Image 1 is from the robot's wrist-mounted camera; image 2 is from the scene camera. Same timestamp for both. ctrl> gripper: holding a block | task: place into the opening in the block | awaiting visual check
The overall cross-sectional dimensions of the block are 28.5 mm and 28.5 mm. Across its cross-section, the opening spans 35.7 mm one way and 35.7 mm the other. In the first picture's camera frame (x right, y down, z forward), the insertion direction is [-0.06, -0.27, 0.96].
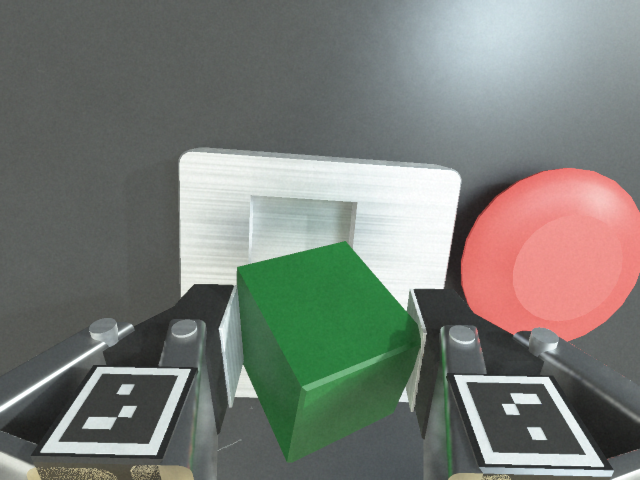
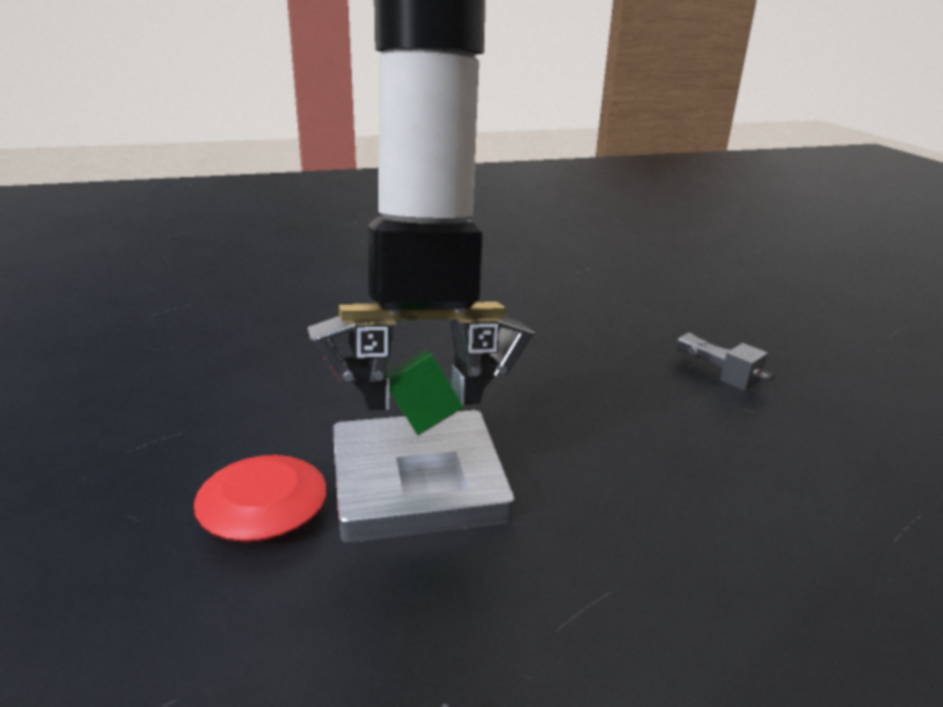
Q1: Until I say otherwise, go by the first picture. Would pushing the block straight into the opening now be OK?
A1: No. Swing the block's back end 26 deg left and 26 deg toward the camera, pivoting on its leading end. Twist it 3 deg clockwise, as seen from its back end. Shift the block 0.004 m right. Then slide it straight in.

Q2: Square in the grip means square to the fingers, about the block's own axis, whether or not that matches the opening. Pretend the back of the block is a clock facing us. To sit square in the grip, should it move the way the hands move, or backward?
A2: It should move backward, 8°.

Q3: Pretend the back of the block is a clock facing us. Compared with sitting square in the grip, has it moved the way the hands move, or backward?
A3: It has moved the way the hands move, 8°.

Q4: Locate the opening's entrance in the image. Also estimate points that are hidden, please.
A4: (301, 249)

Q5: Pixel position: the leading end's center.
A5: (288, 293)

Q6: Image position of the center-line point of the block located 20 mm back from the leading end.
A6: (325, 352)

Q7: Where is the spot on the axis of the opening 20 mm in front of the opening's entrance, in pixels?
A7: (301, 269)

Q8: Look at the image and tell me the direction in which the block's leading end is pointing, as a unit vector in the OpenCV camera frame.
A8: [-0.47, -0.59, 0.65]

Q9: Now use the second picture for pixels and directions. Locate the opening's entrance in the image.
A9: (431, 473)

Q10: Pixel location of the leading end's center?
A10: (438, 417)

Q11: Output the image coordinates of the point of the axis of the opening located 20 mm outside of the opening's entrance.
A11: (431, 444)

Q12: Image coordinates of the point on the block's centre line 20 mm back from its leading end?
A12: (419, 386)

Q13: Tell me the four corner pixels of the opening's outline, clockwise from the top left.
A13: (396, 457), (456, 451), (468, 489), (403, 496)

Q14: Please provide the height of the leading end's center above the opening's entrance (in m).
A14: 0.037

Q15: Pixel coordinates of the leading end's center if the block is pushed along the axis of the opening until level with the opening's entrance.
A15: (437, 471)

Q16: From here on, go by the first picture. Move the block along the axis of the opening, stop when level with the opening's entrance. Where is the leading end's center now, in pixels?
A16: (289, 251)

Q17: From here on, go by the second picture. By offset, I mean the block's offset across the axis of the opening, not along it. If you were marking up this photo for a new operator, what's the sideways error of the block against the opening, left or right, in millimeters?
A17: Right, 4 mm

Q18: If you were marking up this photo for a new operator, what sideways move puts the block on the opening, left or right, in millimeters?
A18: Left, 4 mm
